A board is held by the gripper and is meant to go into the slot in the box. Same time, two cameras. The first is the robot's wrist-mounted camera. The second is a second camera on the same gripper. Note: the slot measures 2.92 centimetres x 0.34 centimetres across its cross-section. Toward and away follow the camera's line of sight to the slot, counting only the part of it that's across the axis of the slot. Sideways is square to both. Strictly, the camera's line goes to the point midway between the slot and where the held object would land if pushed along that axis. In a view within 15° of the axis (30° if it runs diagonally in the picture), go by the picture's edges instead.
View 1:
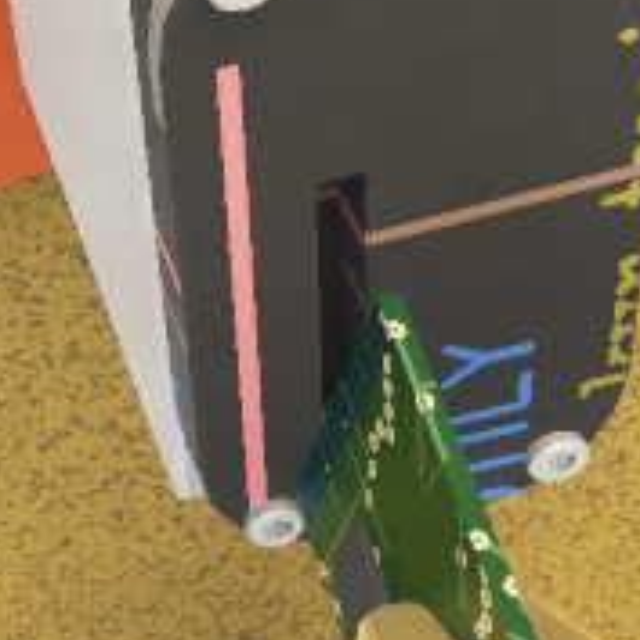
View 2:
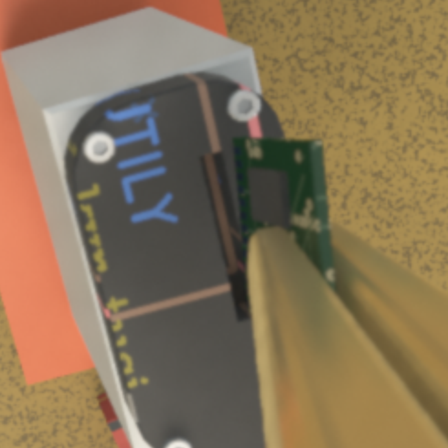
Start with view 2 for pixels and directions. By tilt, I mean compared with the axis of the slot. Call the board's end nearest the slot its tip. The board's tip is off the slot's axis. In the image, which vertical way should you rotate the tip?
Up
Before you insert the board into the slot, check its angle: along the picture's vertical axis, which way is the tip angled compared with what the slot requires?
Down
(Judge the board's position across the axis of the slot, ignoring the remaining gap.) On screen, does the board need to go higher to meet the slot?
No
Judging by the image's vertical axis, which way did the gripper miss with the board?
Up
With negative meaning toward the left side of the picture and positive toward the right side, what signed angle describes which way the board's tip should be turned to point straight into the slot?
-3°
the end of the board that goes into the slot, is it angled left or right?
right
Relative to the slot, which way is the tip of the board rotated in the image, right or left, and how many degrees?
Right, 3 degrees
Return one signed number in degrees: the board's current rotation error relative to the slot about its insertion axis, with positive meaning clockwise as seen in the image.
10
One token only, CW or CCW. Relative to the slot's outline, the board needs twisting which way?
CCW
